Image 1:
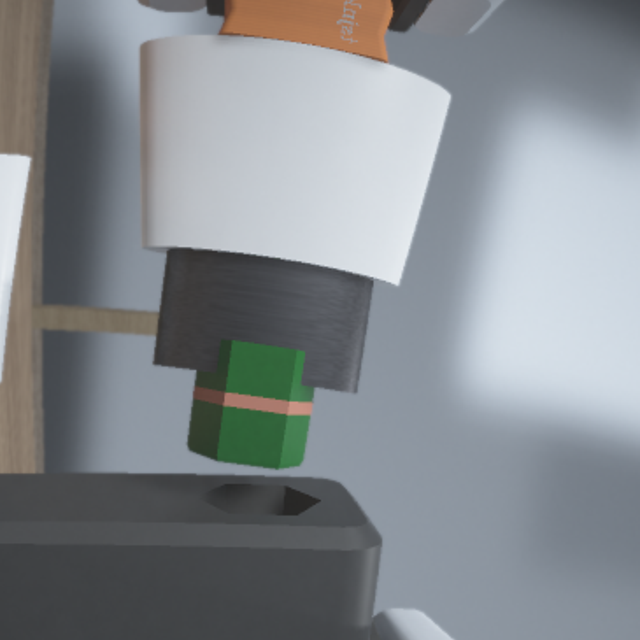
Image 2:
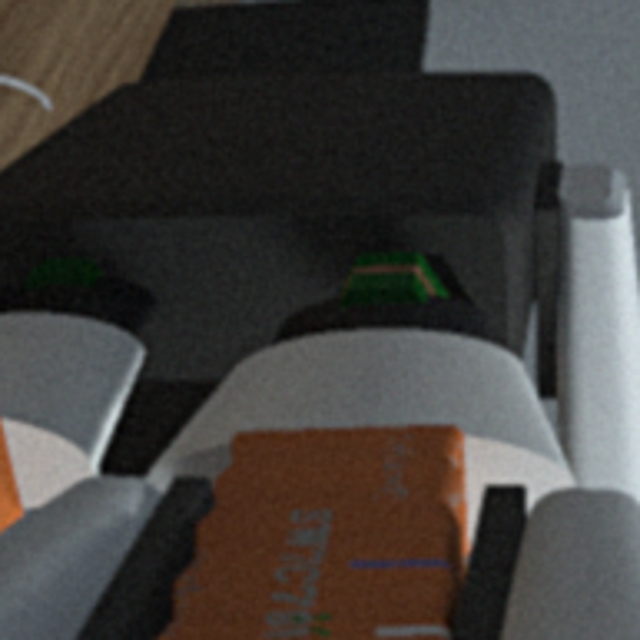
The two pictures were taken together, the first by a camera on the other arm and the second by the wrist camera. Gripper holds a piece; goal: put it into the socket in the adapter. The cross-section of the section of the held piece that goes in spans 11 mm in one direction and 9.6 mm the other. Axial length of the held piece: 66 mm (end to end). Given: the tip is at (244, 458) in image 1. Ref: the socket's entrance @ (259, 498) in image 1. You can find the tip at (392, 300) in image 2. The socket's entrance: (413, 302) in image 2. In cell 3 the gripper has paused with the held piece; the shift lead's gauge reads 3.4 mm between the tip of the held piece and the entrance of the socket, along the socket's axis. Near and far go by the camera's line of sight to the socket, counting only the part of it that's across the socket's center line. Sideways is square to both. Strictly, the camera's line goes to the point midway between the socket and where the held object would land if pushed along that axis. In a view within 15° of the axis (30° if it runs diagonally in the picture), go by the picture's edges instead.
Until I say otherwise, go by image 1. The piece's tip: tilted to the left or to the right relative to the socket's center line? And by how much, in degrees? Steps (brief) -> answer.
Tip at (244, 458)
30 mm back along its center line: (287, 148)
If it were straight, that would be at (253, 138)
The difference has a component of 34.4 px to the right
At about 11.18 px/mm, that's 34.4 / 11.18 = 3.1 mm
Its rear end leans asin(3.1 / 30) = 6° that way, so its tip points to the left
Answer: 6 degrees left
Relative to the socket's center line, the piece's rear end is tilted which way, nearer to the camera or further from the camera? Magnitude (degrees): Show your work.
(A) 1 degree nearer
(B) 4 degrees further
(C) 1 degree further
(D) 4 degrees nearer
If it were straight, the piece would be seen about 78° from end-on
It's seen about 82° from end-on
Its rear end leans 82 - 78 = 4° further from the camera, so its tip points nearer to the camera
Answer: B
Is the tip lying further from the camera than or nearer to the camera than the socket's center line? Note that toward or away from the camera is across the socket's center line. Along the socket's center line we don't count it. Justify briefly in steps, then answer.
Image 1: tip at (244, 458), socket at (259, 498)
Image 2: tip at (392, 300), socket at (413, 302)
Let g be the gap along the axis, d the offset away from image 1's camera, and s the offset to the right in image 1
s ≈ -1.5 mm
In image 1 it looks 3.7 mm out along the axis: 0.96 g + 0.27 d = 3.7
In image 2 it looks 0.5 mm out along the axis: 0.43 g - 0.85 d - 0.3 s = 0.5
Solving: g = 3.4 mm, d = 1.7 mm
Answer: Further
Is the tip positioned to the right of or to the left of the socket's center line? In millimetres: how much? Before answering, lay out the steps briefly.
Tip at (244, 458), socket at (259, 498)
Gap along the axis ≈ 3.4 mm
Pushed straight in, it lands at (243, 492)
Its miss has a component of 15.9 px to the left
Scale that way ≈ 10.67 px/mm
Offset = 15.9 / 10.67 = 1.5 mm
Answer: 1.5 mm left
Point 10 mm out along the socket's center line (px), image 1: (263, 391)
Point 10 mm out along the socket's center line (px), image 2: (395, 347)
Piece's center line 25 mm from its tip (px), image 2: (368, 409)
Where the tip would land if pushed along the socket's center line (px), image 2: (398, 285)
